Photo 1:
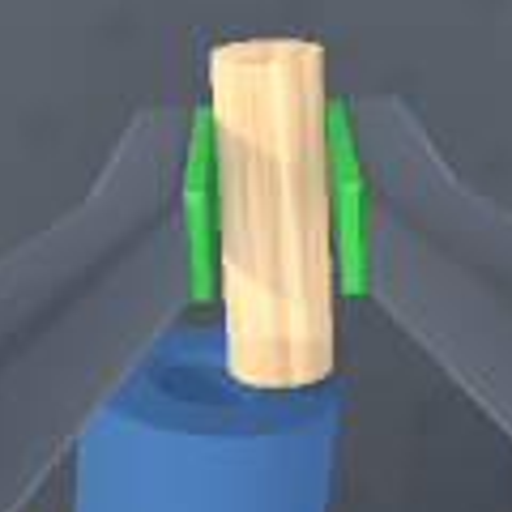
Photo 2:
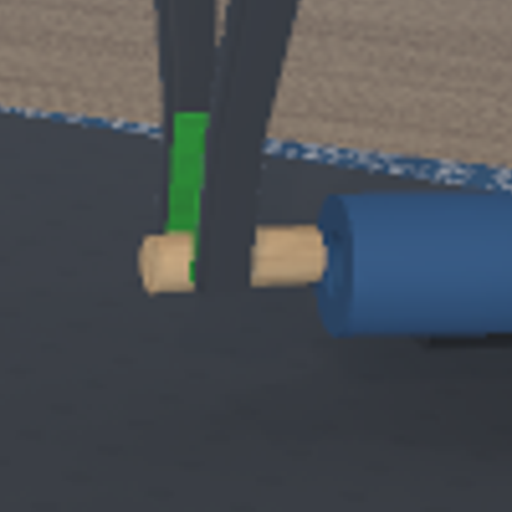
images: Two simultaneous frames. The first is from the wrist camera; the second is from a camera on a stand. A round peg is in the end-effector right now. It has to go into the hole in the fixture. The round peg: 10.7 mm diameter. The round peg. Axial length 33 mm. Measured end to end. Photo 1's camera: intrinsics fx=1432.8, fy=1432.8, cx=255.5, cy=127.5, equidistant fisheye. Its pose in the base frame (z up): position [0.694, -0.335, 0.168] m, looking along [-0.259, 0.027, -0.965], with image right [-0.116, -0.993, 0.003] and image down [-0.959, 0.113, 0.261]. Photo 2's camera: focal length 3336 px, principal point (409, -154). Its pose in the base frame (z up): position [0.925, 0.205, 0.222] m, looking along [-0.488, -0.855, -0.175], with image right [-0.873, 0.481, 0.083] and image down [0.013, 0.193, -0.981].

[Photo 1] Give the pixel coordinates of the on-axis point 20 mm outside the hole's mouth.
(226, 193)

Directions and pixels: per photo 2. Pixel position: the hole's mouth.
(333, 264)

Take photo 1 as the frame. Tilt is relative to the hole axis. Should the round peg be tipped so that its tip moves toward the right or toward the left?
Its tip should move toward the left.

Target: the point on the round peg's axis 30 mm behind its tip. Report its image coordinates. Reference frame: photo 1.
(267, 81)

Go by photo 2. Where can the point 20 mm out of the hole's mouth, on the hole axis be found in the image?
(230, 266)

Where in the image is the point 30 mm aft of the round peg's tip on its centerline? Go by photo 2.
(166, 263)

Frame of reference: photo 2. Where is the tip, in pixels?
(313, 253)

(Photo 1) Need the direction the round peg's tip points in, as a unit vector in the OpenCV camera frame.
[0.05, 0.97, 0.26]

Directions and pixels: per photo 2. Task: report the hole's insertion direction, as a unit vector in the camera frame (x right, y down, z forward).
[0.95, 0.03, 0.30]

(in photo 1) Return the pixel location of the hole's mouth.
(210, 376)

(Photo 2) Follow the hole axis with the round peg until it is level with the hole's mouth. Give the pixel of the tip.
(323, 253)

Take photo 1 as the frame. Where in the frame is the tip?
(281, 365)

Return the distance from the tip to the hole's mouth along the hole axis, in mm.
2.0 mm

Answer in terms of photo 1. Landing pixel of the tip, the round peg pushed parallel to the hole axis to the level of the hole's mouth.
(279, 382)
